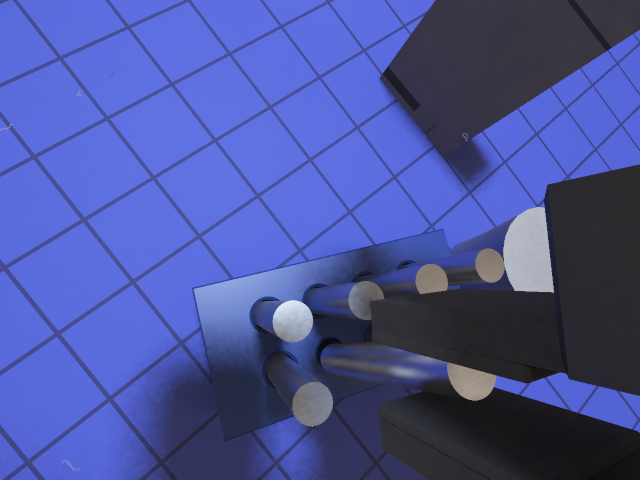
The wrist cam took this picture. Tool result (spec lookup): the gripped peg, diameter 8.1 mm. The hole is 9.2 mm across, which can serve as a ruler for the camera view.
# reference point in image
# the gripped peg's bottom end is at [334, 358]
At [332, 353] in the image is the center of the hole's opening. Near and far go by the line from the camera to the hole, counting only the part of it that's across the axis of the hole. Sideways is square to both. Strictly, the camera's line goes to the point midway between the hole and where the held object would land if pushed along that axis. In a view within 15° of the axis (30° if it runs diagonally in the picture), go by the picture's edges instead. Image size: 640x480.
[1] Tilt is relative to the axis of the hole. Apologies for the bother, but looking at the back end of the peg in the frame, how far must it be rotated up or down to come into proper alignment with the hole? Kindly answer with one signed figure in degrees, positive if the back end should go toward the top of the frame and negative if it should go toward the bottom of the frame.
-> -7°
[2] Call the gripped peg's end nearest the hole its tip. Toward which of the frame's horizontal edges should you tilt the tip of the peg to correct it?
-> Toward the top edge
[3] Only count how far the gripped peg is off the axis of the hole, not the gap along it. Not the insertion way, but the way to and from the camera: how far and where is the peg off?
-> 2.8 mm too close to the camera
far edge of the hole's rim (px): [345, 359]
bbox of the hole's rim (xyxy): [318, 338, 346, 368]
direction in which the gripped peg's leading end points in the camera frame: [-0.31, 0.27, 0.91]
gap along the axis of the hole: 11.8 mm
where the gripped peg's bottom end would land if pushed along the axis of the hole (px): [323, 353]
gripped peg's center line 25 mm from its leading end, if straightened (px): [370, 376]
